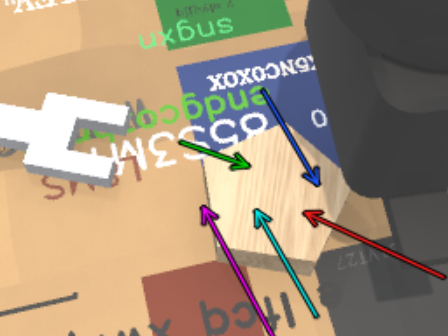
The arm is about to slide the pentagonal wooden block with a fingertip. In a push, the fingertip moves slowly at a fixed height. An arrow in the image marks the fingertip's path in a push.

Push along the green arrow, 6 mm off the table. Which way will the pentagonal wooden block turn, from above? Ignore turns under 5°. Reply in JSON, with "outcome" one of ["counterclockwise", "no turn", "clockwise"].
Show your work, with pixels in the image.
The push goes from (180, 142) to (247, 165).
In the image, it goes mostly right.
The center of mass is at (273, 201).
The push's line passes above the center of mass.
Pushing right, above the center of mass, turns it clockwise.
Answer: {"outcome": "clockwise"}
